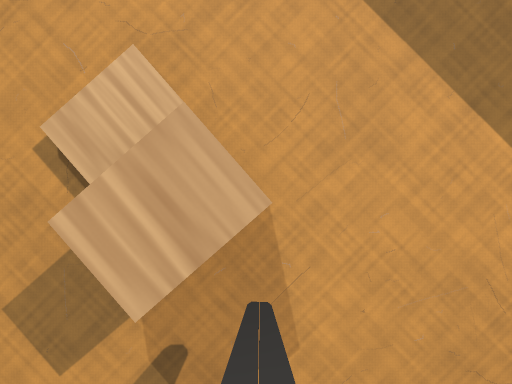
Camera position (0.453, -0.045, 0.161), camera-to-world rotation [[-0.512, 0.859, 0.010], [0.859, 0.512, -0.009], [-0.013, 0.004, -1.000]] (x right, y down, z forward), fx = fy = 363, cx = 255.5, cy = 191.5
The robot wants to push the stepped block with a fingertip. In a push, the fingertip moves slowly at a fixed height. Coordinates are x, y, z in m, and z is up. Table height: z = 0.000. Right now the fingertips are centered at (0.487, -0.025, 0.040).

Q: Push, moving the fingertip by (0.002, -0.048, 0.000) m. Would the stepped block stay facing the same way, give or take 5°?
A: No

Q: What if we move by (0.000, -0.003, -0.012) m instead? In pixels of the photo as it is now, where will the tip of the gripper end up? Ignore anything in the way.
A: (253, 292)

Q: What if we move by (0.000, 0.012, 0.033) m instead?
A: (299, 375)
